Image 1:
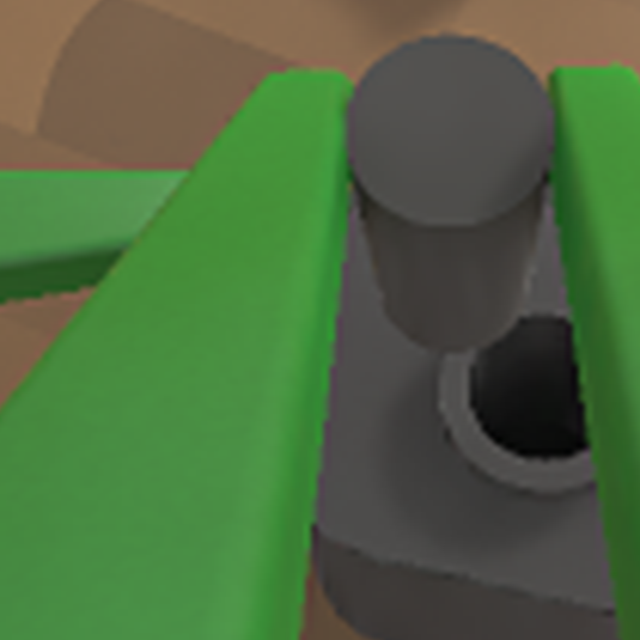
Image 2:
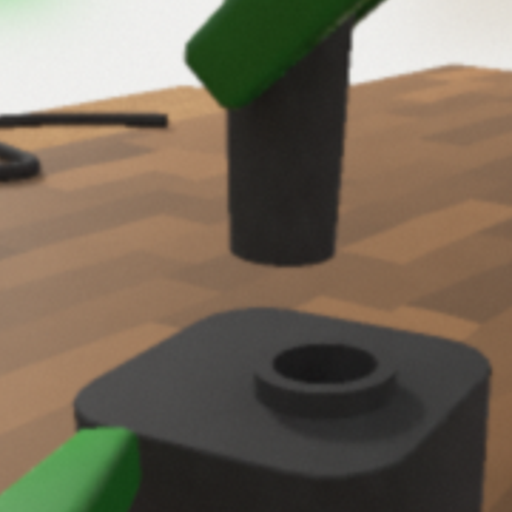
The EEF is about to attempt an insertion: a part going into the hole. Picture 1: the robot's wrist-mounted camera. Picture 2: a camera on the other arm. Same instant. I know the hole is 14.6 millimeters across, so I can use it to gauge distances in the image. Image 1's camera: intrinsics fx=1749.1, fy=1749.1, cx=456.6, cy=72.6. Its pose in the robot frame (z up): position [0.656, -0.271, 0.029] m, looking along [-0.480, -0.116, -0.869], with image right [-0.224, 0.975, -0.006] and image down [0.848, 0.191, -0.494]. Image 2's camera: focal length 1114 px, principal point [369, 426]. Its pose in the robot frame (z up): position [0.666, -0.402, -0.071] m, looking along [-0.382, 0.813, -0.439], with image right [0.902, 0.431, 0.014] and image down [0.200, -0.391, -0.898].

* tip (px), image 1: [453, 280]
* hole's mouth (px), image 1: [544, 386]
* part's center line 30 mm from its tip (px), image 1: [449, 136]
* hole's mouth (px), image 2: [325, 363]
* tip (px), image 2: [282, 250]
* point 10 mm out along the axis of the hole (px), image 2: [324, 294]
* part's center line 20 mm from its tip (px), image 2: [287, 84]
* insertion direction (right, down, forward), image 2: [-0.01, 0.90, 0.44]
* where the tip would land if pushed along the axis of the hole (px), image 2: [285, 385]
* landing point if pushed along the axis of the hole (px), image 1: [454, 355]
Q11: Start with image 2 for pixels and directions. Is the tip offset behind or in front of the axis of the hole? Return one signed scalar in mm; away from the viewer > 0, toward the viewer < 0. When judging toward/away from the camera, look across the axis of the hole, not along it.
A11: -7.3
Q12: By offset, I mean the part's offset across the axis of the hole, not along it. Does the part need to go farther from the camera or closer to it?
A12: Farther from the camera, by 7.3 mm.
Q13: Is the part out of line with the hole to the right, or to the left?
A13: left
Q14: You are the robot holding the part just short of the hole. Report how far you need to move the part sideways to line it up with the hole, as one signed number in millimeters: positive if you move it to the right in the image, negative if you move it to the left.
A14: +5.4 mm
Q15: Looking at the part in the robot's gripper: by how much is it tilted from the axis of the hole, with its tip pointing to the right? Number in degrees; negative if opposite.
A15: -2.8
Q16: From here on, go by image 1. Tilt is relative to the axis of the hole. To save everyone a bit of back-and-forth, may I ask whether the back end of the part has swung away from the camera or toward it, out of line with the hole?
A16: Toward
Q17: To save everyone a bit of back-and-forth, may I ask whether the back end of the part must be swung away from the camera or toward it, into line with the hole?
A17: Away
